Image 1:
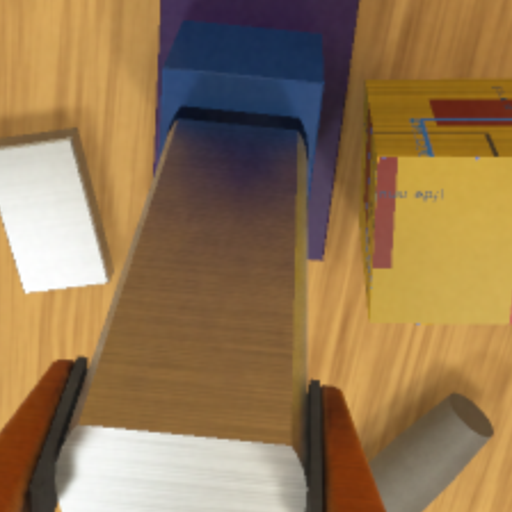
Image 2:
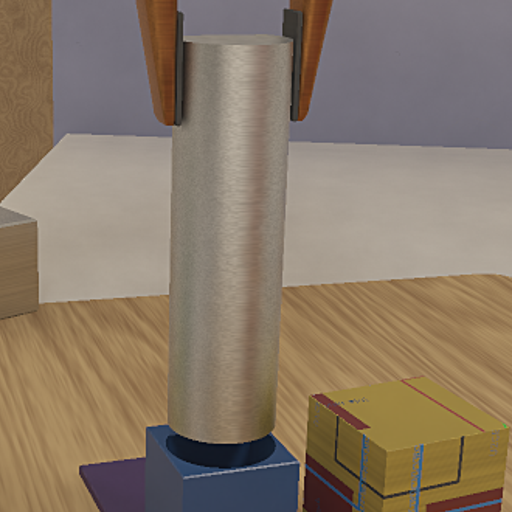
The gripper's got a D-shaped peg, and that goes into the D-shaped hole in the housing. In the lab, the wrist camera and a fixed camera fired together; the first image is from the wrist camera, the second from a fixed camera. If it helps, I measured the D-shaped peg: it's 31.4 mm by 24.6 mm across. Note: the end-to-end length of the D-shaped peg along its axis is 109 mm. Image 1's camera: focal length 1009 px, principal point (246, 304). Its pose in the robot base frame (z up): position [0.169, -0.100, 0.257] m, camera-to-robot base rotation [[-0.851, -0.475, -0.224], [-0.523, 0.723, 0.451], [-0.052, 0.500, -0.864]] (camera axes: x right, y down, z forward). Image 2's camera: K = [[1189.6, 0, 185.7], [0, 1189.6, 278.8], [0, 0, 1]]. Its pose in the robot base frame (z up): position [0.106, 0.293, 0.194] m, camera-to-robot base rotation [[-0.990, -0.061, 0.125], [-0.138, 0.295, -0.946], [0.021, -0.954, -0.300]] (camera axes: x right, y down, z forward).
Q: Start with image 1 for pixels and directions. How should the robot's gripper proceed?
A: It's lined up and straight, so slide it straight in.
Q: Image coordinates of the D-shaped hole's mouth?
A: (236, 151)
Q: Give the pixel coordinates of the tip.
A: (234, 163)
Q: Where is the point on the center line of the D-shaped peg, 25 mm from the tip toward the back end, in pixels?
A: (226, 211)
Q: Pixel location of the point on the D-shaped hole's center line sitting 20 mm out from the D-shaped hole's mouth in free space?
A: (231, 186)
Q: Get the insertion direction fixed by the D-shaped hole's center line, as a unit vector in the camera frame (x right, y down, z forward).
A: [0.05, -0.50, 0.86]
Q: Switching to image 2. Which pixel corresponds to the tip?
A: (221, 420)
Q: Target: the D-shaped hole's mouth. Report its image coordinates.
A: (220, 443)
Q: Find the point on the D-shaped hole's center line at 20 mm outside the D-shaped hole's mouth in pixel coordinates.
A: (222, 379)
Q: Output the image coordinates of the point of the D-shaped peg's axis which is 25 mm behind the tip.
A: (223, 339)
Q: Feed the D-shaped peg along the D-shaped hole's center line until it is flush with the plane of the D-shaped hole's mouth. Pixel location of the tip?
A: (220, 443)
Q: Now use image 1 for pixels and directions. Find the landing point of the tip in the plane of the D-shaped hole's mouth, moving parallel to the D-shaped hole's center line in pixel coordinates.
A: (236, 151)
